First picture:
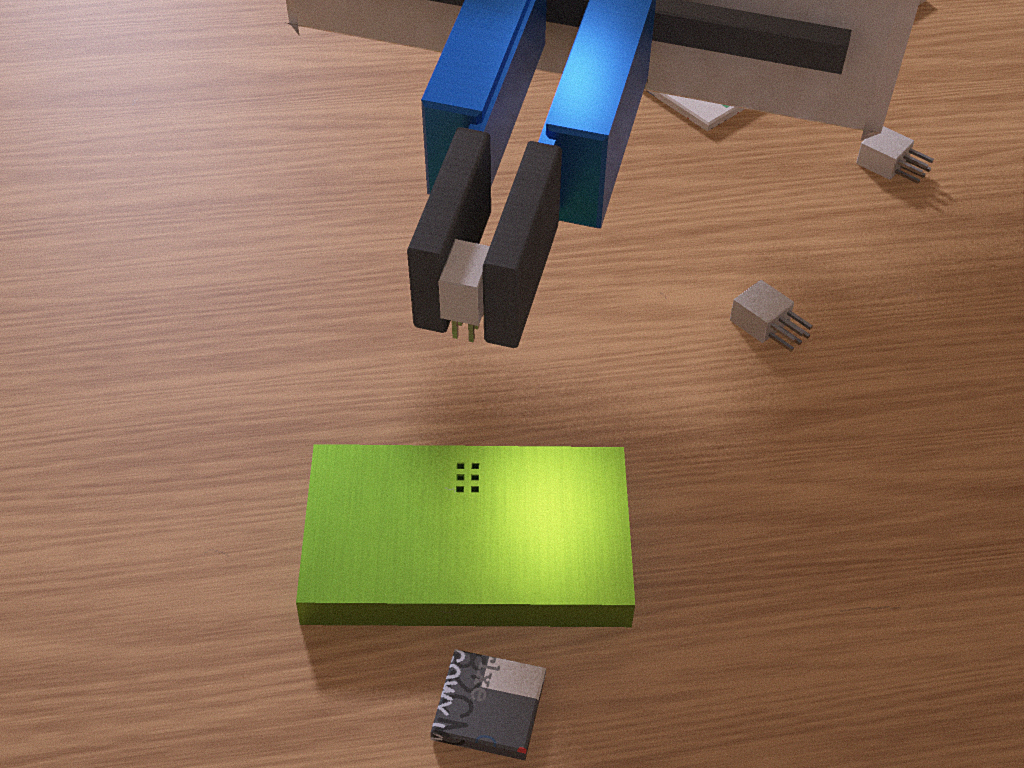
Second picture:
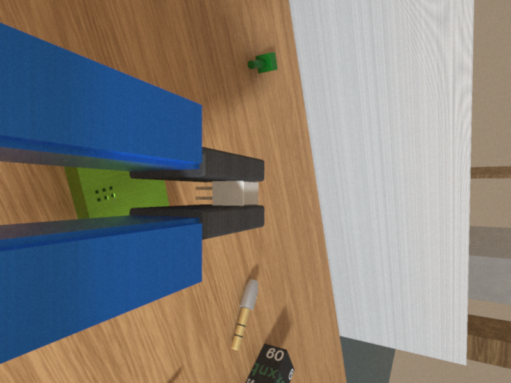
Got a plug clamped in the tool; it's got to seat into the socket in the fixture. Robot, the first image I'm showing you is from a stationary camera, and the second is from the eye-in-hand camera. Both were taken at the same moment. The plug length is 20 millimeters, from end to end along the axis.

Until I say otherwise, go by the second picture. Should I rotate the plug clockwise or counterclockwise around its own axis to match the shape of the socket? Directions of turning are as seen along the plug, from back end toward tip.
Counterclockwise
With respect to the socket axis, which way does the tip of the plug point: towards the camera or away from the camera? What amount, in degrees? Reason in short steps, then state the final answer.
If it were straight, the plug would be seen about 50° from end-on
It's seen about 55° from end-on
Its back end leans 55 - 50 = 5° away from the camera, so its tip points towards the camera
Answer: Towards, 5 degrees
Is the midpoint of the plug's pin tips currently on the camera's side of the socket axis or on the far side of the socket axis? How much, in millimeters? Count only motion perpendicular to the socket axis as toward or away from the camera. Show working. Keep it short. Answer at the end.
The second picture: tip at (202, 193), socket at (105, 193)
The first picture: tip at (468, 325), socket at (467, 477)
Let g be the gap along the axis, d the offset away from the second picture's camera, and s the offset downward in the second picture
s ≈ -0.8 mm
In the second picture it looks 32.0 mm out along the axis: 0.56 g + 0.83 d = 32.0
In the first picture it looks 31.7 mm out along the axis: 0.61 g - 0.76 d + 0.23 s = 31.7
Solving: g = 54.5 mm, d = 1.8 mm
Answer: Far side, 1.8 mm
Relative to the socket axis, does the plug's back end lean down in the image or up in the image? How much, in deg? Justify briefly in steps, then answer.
Tip at (202, 193)
10 mm back along its center line: (226, 193)
If it were straight, that would be at (224, 193)
The difference has a component of 0.3 px up in the image
At about 2.88 px/mm, that's 0.3 / 2.88 = 0.1 mm
Its back end leans asin(0.1 / 10) = 1° that way, so its tip points down in the image
Answer: Up, 1 degree
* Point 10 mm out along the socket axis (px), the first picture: (467, 451)
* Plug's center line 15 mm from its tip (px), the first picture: (466, 279)
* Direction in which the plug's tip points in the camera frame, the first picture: [-0.01, 0.59, 0.81]
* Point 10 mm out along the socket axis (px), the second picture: (119, 194)
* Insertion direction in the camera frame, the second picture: [-0.85, -0.01, 0.52]
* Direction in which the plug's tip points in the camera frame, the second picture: [-0.90, 0.00, 0.44]
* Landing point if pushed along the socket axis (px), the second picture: (108, 192)
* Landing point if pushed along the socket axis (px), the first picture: (468, 483)
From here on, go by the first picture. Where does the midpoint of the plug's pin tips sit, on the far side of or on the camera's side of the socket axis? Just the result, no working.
Camera's side
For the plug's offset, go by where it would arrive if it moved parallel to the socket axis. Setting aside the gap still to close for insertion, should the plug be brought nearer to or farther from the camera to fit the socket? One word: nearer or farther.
farther
